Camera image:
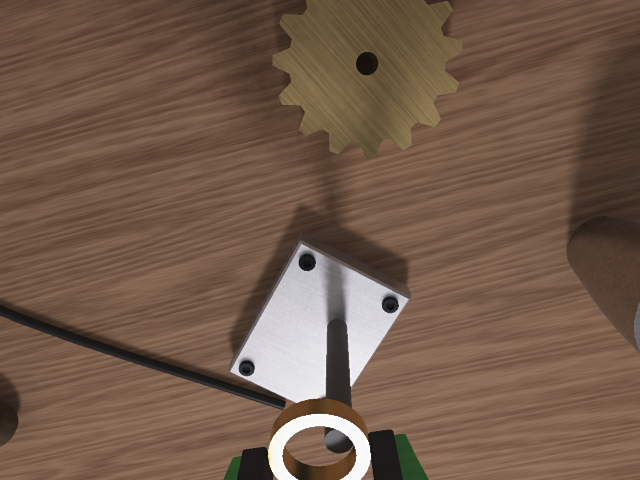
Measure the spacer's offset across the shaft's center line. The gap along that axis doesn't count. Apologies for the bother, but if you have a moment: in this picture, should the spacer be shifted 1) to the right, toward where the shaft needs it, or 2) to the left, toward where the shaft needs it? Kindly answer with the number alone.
1
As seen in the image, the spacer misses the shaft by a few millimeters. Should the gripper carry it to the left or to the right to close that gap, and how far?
To the right, 4.8 mm
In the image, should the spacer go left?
No
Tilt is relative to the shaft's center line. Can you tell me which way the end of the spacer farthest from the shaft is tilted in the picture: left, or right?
Right
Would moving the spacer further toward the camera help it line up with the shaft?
No
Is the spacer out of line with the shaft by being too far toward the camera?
Yes
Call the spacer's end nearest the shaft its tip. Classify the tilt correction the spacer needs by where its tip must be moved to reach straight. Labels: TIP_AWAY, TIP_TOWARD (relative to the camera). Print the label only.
TIP_AWAY
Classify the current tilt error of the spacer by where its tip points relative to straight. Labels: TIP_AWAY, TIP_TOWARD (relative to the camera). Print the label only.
TIP_TOWARD
